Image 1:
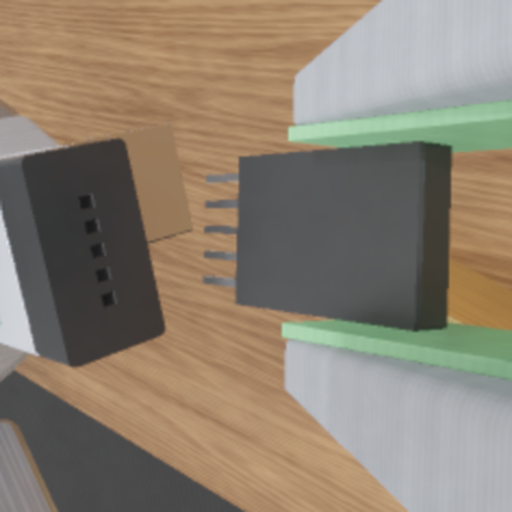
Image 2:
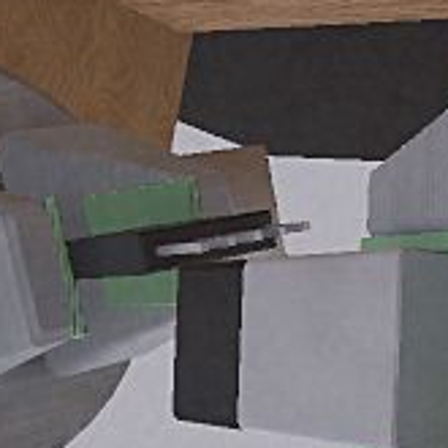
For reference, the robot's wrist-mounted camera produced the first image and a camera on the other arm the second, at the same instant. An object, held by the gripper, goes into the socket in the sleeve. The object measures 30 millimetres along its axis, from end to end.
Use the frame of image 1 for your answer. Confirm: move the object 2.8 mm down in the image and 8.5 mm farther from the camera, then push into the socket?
Not yet. That move goes the wrong way. Twist the object 15 degrees counterclockwise, as seen from its tail end. Move the object 2.8 mm down in the image and 8.5 mm closer to the camera. Then guide it straight in.

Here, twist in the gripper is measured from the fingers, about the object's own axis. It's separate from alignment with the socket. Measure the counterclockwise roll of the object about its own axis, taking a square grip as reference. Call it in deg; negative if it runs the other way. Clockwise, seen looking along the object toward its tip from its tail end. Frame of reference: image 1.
0
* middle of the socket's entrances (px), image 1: (98, 251)
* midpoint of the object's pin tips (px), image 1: (207, 229)
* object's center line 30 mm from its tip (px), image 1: (432, 236)
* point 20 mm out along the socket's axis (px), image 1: (207, 260)
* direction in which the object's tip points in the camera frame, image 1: [-0.65, -0.01, 0.76]
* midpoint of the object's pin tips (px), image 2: (257, 235)
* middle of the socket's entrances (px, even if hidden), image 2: (299, 346)
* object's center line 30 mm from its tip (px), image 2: (99, 252)
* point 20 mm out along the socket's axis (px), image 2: (172, 341)
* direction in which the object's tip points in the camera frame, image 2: [0.67, 0.02, -0.74]
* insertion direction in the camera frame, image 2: [0.67, 0.02, -0.74]
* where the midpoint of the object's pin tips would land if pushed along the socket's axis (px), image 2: (305, 230)
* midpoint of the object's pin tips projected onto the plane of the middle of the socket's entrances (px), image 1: (173, 228)

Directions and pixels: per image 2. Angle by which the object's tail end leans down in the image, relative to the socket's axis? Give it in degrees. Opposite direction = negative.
0

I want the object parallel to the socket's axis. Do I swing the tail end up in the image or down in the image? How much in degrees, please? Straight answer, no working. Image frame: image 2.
0 degrees
